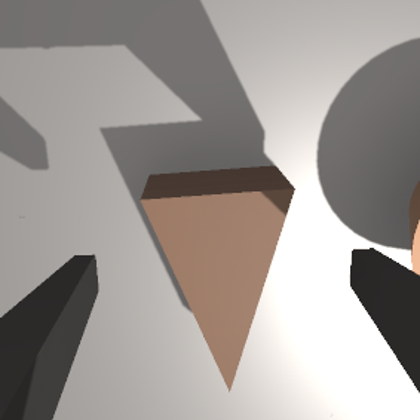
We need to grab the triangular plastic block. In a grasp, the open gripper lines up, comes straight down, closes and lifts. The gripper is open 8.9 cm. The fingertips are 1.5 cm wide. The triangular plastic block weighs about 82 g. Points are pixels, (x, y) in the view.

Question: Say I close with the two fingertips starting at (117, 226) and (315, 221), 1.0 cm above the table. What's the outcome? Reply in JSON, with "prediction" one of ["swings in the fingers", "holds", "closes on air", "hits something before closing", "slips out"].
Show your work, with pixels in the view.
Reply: Way in: clear.
The fingers overlap it by 2.5 cm from their tips.
Width at the pads: 4.8 cm
Once gripped, the pads press on it about 20° from head-on.
Weight: about 82 g
Center of mass: (218, 247), 0.8 cm horizontally from the middle of where it's gripped
The pads can hold that.
Answer: {"prediction": "holds"}
